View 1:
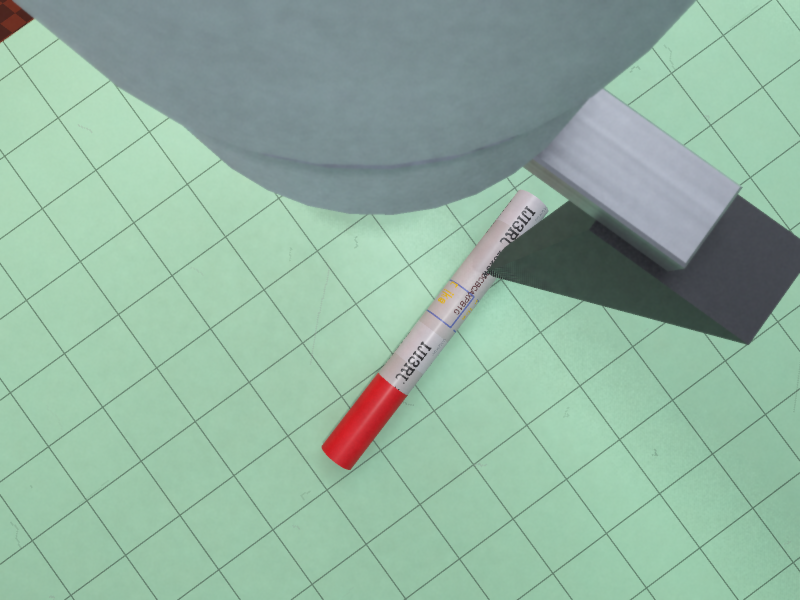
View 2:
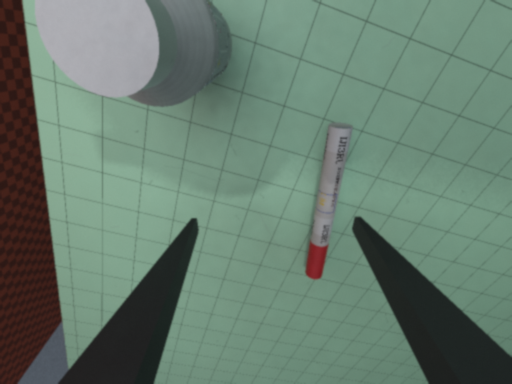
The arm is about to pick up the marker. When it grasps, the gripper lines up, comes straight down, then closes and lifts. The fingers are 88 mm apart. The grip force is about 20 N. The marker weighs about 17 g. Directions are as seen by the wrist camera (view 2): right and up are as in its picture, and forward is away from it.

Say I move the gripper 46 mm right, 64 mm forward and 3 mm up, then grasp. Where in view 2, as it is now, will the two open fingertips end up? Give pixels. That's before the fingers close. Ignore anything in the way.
[271, 209] and [378, 209]

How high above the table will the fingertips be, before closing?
5 mm

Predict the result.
It's held firmly, and lifts cleanly.

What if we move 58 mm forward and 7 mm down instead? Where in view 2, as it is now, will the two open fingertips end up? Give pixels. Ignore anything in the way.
[214, 223] and [325, 222]

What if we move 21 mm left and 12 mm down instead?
[160, 244] and [316, 243]

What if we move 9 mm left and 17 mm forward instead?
[190, 220] and [328, 219]

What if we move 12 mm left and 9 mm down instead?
[177, 239] and [332, 237]

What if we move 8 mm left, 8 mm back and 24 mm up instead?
[179, 180] and [343, 179]

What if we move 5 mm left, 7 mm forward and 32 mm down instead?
[192, 276] and [341, 275]

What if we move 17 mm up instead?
[197, 193] and [353, 192]

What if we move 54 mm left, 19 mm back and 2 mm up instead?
[78, 224] and [257, 223]
